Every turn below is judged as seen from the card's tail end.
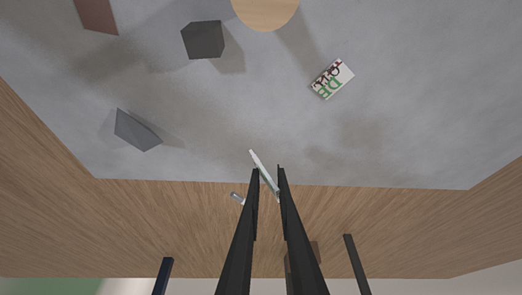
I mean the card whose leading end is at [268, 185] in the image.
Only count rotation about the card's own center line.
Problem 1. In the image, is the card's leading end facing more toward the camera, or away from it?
away

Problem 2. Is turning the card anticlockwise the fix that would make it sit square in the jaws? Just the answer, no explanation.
no
